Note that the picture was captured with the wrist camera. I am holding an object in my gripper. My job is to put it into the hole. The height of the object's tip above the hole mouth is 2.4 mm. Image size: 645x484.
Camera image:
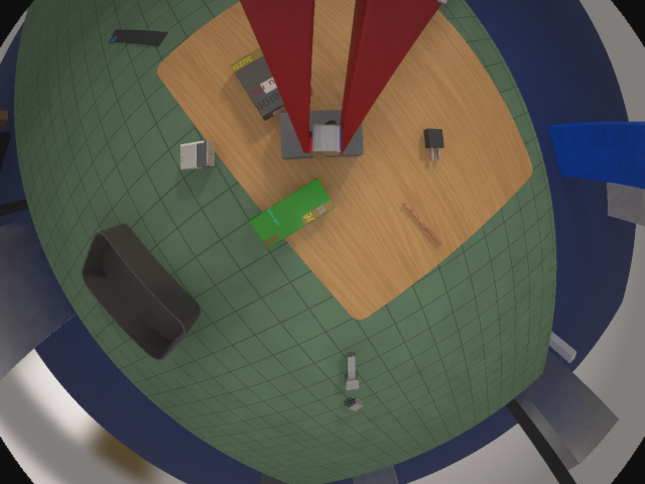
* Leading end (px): (320, 153)
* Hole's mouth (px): (332, 127)
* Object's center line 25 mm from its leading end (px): (322, 148)
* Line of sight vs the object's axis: 10 degrees
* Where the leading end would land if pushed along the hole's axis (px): (319, 153)

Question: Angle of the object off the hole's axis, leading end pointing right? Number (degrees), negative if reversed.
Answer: -1

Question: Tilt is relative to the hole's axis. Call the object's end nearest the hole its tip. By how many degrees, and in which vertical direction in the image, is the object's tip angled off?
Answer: 3° down

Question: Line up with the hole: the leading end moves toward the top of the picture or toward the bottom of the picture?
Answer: Up

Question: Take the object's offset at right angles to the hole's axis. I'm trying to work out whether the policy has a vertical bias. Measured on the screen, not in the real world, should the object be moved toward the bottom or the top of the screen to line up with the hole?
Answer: Top
